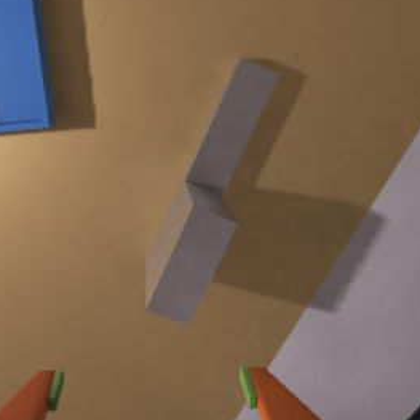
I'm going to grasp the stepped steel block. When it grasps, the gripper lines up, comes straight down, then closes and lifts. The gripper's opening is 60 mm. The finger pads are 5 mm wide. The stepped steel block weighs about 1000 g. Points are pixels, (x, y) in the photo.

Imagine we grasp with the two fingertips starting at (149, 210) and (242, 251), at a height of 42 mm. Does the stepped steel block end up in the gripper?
Yes.
